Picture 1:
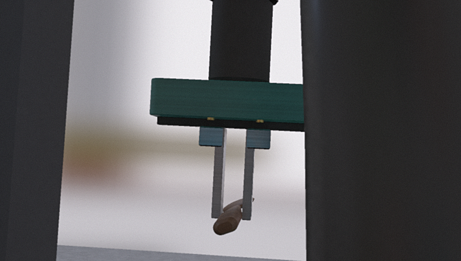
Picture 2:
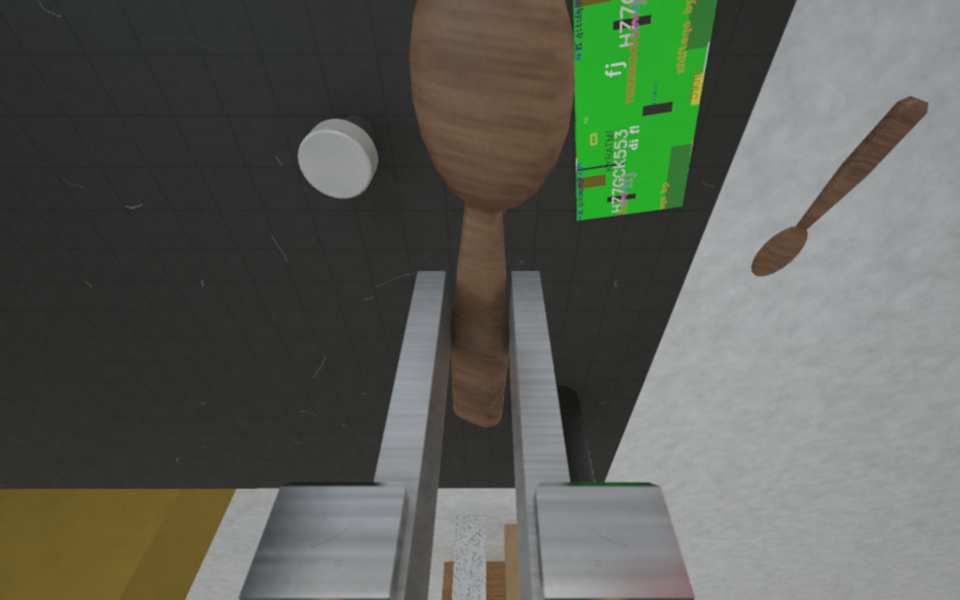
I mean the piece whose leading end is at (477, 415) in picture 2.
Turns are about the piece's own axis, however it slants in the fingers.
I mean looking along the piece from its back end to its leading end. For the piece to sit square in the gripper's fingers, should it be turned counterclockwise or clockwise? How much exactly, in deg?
counterclockwise, 23°

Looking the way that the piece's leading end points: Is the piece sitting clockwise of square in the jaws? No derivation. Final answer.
yes

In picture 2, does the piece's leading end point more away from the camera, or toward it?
away
